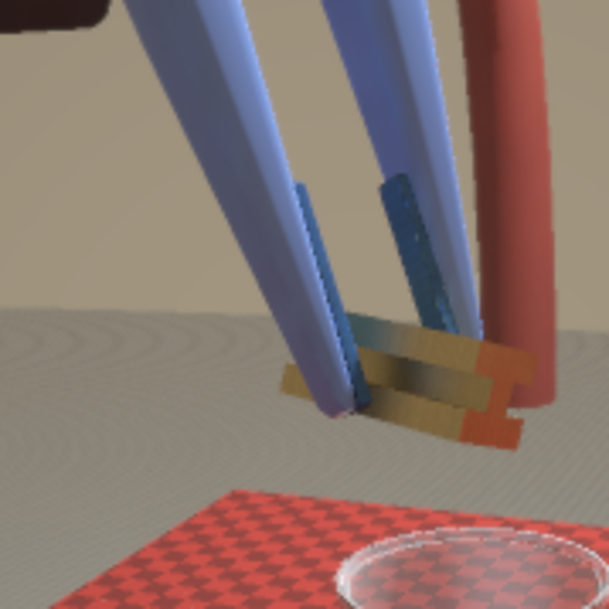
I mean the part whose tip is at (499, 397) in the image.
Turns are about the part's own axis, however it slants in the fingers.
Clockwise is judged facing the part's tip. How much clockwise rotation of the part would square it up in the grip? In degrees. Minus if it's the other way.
-18.1
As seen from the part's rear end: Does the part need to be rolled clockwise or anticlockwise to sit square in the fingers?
clockwise
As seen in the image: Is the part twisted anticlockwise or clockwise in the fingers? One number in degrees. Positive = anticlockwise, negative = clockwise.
-18.1
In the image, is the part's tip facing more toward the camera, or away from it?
toward
